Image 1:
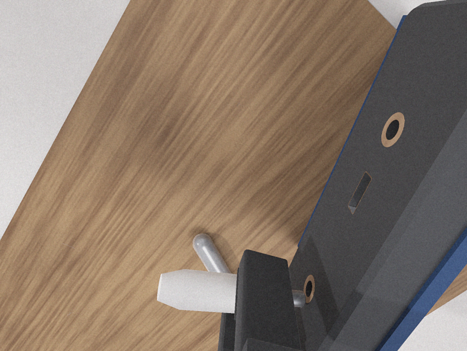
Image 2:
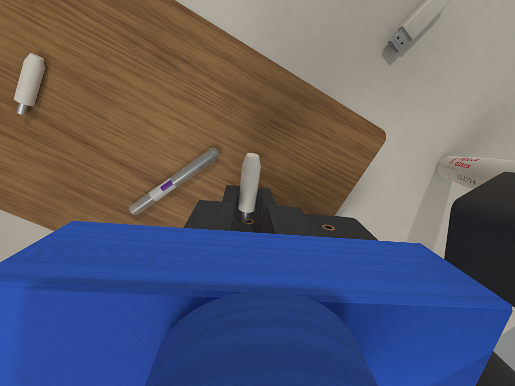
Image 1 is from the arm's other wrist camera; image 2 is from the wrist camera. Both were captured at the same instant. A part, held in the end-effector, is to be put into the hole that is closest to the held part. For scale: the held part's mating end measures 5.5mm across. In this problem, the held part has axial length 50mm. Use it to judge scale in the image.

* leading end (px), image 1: (303, 299)
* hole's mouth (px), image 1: (309, 288)
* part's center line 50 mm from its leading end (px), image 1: (160, 287)
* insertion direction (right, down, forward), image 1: [0.96, 0.26, 0.08]
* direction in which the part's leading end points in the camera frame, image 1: [0.95, 0.18, 0.26]
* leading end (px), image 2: (245, 220)
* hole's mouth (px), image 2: (247, 221)
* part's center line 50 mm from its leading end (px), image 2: (252, 155)
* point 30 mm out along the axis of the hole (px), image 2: (251, 182)
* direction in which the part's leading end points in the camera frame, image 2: [-0.12, 0.87, 0.48]
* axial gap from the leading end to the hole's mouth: 2 mm
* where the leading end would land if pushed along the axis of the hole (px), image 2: (244, 222)
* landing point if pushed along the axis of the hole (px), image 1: (308, 300)

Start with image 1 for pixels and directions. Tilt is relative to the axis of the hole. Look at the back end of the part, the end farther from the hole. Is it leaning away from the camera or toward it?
Toward it

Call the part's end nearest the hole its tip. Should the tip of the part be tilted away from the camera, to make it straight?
No

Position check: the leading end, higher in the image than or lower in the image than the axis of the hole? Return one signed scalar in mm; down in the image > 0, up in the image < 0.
4

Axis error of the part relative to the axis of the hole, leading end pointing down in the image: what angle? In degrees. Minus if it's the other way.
-7

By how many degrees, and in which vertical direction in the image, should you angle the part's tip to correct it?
7° down

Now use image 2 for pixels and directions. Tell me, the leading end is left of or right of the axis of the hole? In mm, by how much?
left, 2 mm
